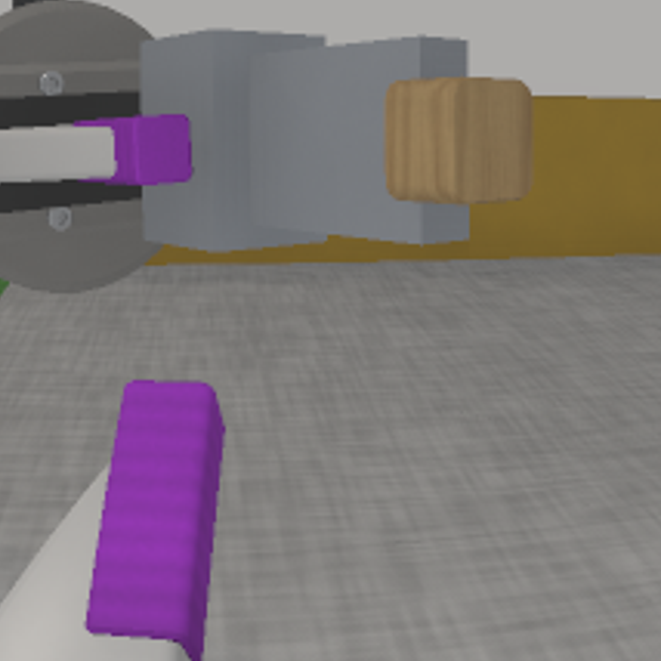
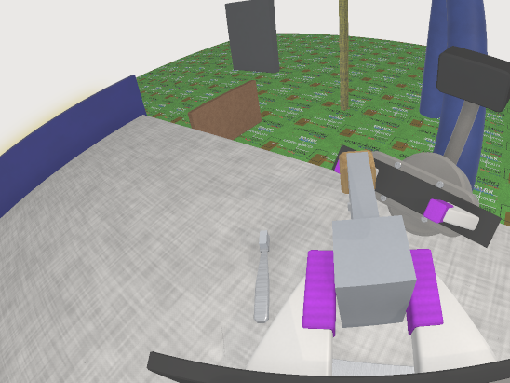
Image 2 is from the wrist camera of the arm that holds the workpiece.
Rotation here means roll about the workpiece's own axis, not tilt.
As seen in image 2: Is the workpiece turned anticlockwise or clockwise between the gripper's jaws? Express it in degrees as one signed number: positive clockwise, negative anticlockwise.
-3
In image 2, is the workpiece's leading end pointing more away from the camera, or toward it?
away
